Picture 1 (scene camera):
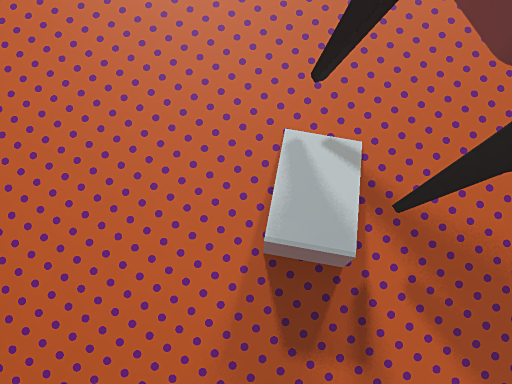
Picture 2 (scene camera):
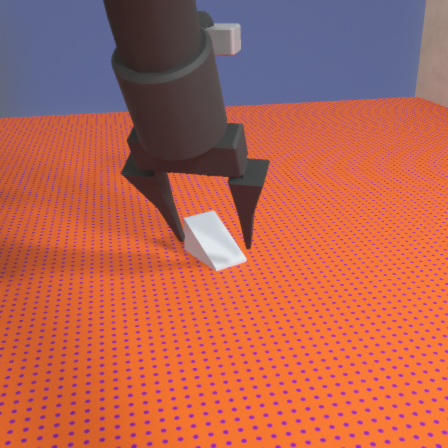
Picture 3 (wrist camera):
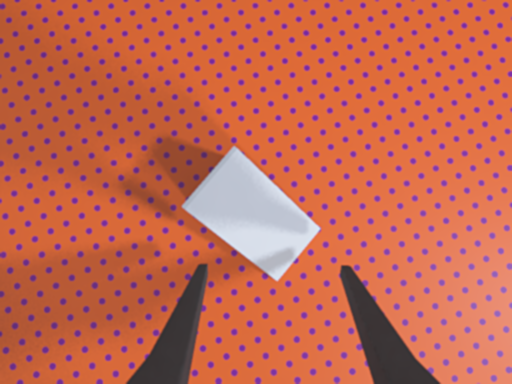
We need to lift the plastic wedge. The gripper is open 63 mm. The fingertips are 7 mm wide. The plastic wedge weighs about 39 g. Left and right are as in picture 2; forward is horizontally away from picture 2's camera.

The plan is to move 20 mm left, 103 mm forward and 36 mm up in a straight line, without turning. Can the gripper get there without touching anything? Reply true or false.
true
